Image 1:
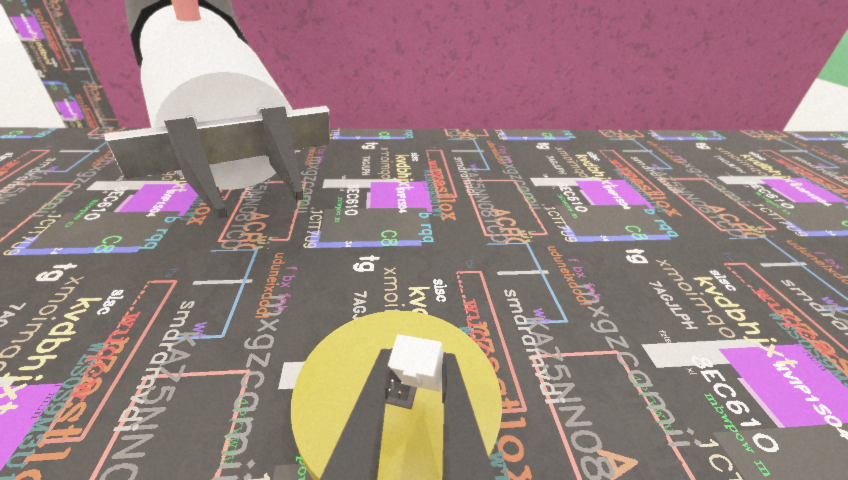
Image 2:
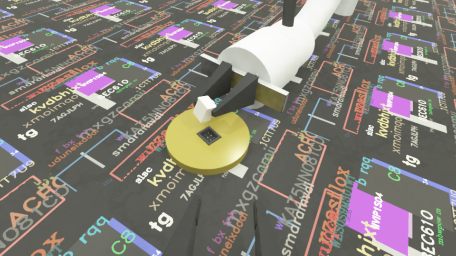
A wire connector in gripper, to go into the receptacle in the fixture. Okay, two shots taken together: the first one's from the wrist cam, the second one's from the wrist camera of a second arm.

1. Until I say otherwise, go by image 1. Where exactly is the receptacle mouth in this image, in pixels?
(392, 383)
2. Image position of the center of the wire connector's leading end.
(426, 373)
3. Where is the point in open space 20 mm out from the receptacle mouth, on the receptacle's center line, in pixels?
(392, 352)
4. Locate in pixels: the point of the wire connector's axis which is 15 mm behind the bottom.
(417, 358)
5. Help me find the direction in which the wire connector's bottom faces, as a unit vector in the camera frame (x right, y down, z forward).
[0.22, 0.61, 0.76]
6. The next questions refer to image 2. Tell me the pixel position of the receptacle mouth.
(208, 134)
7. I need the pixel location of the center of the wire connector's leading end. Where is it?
(201, 116)
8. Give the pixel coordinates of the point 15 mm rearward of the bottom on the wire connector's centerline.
(206, 105)
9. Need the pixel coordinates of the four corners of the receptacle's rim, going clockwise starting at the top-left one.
(199, 133), (208, 127), (218, 136), (209, 142)
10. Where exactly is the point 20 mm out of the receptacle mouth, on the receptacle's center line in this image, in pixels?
(208, 120)
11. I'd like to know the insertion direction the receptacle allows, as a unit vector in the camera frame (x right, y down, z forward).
[-0.04, 0.68, 0.73]
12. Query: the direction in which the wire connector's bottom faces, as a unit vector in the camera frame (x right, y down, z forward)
[-0.39, 0.67, 0.63]
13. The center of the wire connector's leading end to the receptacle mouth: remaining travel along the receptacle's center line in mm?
13.8 mm
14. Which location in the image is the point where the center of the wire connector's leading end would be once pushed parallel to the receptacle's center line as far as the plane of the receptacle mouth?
(201, 126)
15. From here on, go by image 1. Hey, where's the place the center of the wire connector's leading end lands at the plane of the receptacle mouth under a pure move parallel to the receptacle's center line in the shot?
(424, 394)
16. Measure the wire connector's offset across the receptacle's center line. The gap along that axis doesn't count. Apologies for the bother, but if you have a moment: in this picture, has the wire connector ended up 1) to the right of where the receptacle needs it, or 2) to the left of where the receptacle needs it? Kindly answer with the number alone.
1
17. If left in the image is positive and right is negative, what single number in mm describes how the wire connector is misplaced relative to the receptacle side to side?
-12.7 mm
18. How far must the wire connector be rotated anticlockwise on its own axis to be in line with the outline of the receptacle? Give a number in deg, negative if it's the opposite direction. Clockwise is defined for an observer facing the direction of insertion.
4
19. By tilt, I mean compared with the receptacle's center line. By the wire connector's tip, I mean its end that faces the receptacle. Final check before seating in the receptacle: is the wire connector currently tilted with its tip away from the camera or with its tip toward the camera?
It is tilted with its tip 15° away from the camera.
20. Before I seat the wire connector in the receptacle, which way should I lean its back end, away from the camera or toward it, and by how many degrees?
Away from the camera, by 15 degrees.
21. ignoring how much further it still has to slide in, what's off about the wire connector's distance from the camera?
it's too close
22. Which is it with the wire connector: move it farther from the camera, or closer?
Move it farther from the camera, 4.1 mm.
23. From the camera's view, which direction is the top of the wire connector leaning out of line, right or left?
Left
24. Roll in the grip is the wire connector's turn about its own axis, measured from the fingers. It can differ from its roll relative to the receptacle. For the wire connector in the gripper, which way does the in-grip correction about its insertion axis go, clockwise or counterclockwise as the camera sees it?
counterclockwise
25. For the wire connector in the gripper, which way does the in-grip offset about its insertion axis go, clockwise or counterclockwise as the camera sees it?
clockwise
